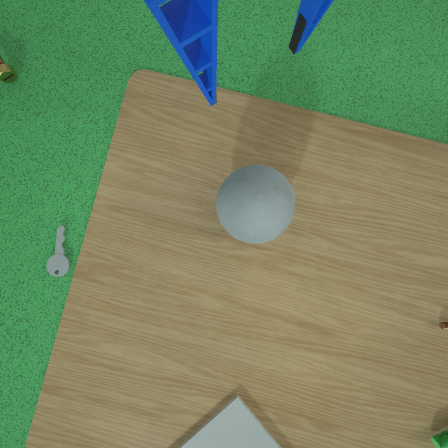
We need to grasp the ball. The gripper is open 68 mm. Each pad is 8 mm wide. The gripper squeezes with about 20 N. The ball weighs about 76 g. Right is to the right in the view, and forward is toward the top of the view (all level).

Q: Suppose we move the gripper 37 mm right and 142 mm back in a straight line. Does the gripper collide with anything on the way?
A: Yes.
